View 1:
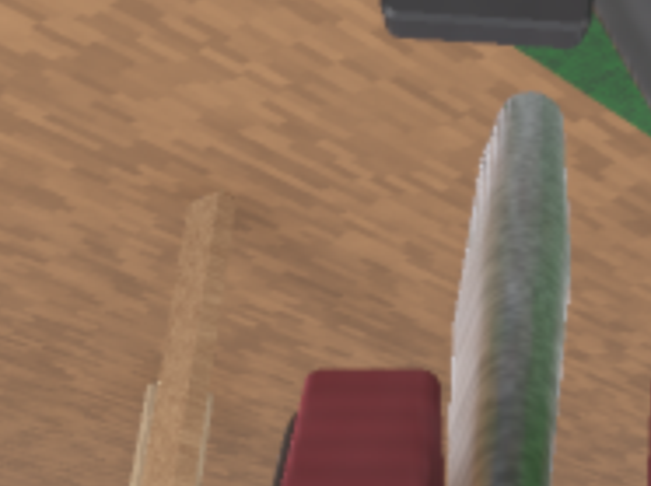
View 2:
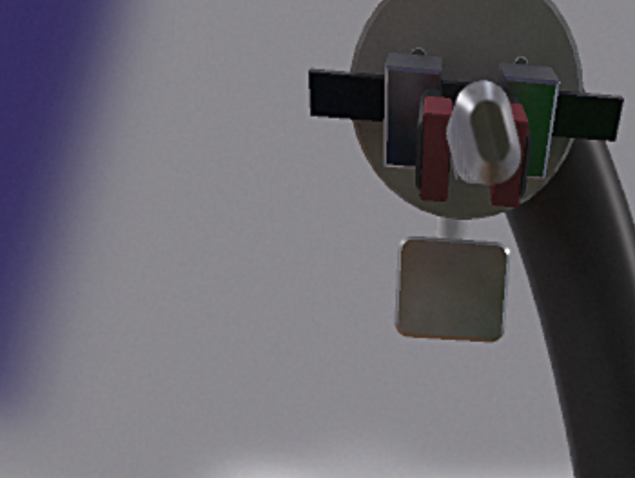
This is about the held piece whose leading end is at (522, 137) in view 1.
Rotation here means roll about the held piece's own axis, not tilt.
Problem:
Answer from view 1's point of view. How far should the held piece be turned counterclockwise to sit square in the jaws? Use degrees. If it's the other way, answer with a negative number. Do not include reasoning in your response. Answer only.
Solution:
20.7
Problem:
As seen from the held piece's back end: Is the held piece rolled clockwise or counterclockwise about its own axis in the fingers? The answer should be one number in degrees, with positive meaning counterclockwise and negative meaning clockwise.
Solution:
-20.7
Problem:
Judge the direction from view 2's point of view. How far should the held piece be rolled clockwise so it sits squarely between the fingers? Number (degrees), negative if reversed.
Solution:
20.7
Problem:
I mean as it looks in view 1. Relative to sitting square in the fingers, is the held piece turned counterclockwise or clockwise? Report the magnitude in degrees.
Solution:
20.7° clockwise
